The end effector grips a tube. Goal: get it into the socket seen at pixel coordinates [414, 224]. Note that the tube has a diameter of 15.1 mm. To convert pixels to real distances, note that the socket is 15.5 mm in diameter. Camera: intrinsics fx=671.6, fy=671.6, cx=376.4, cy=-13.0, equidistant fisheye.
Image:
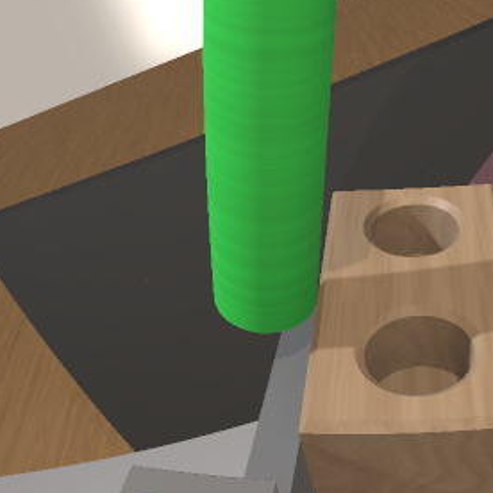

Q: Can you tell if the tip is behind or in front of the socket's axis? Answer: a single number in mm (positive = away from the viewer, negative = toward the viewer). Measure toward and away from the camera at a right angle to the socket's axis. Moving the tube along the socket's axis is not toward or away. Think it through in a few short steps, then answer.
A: Tip at [265, 295], socket at [414, 224]
Gap along the axis ≈ 4.5 mm
Pushed straight in, it lands at [270, 316]
Its miss has a component of 77.0 px toward the viewer
Scale that way ≈ 3.96 px/mm
Offset = 77.0 / 3.96 = 19.4 mm
So: -19.4
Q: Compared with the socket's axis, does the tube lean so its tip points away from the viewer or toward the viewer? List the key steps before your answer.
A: If it were straight, the tube would be seen about 48° from end-on
It's seen about 44° from end-on
Its tail end leans 48 - 44 = 4° toward the viewer, so its tip points away from the viewer
So: away
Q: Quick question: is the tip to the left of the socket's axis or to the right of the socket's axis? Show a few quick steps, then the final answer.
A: Tip at [265, 295], socket at [414, 224]
Gap along the axis ≈ 4.5 mm
Pushed straight in, it lands at [270, 316]
Its miss has a component of 153.9 px to the left
Scale that way ≈ 6.22 px/mm
Offset = 153.9 / 6.22 = 24.7 mm
So: left
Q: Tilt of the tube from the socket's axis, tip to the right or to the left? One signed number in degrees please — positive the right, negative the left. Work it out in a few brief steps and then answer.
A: Tip at [265, 295]
30 mm back along its center line: [266, 124]
If it were straight, that would be at [231, 117]
The difference has a component of 35.2 px to the right
At about 8.03 px/mm, that's 35.2 / 8.03 = 4.4 mm
Its tail end leans asin(4.4 / 30) = 8° that way, so its tip points to the left
So: -8
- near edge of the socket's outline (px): [421, 251]
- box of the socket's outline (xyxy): [370, 199, 458, 252]
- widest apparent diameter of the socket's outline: 89 px
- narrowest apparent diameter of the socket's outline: 53 px
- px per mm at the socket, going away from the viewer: 3.5
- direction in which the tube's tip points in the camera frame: [-0.09, 0.94, 0.33]
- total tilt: 9 deg
